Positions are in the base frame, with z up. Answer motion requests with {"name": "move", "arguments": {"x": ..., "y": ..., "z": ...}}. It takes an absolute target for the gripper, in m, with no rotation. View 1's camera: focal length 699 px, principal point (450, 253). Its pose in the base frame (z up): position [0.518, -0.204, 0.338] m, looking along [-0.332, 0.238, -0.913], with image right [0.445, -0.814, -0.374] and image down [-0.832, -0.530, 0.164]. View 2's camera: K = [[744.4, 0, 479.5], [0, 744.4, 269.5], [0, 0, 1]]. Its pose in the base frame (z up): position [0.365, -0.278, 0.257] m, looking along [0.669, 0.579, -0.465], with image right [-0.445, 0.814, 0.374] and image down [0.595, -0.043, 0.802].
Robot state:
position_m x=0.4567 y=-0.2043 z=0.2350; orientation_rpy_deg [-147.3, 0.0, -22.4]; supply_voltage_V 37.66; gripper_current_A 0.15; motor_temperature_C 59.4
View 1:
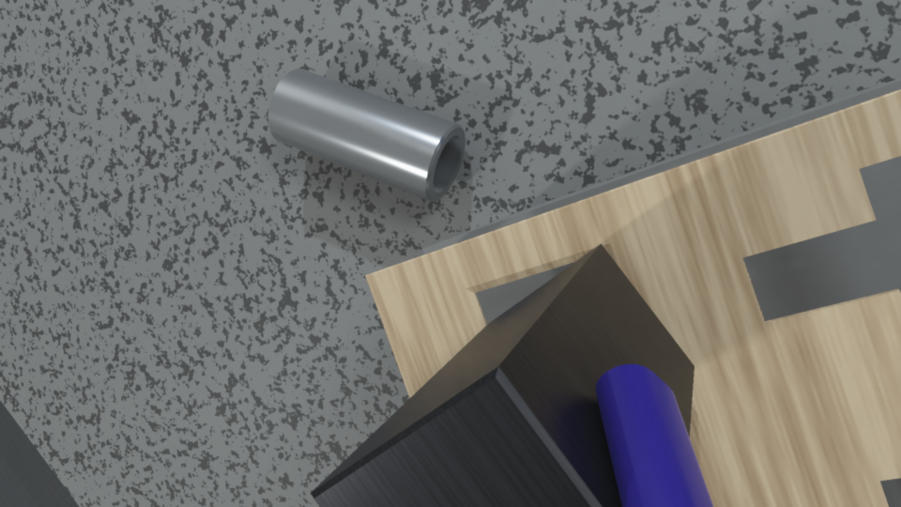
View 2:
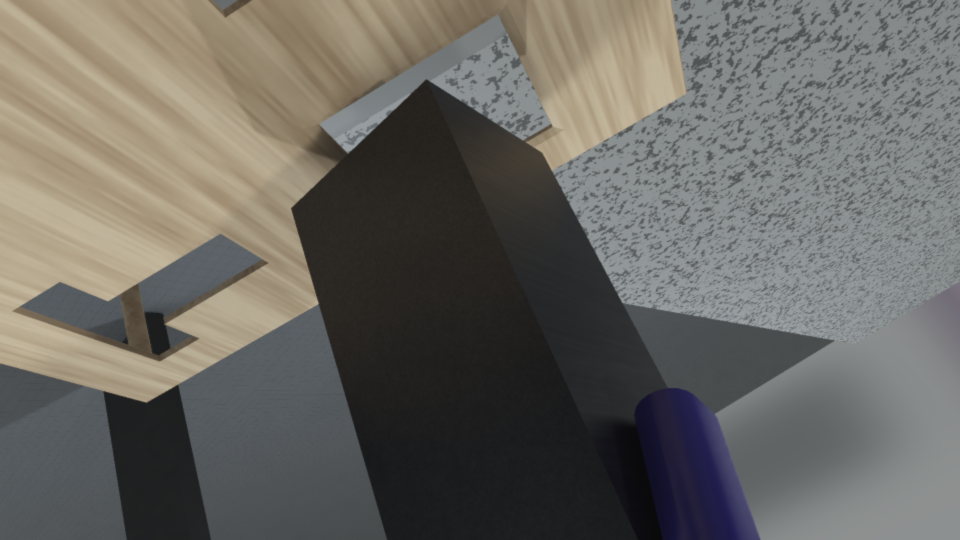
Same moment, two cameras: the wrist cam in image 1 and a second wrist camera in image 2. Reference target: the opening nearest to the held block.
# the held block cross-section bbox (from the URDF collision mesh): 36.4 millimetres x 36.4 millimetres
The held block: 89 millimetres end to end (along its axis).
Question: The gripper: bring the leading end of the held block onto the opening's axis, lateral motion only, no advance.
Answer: {"name": "move", "arguments": {"x": 0.4503, "y": -0.1983, "z": 0.2350}}
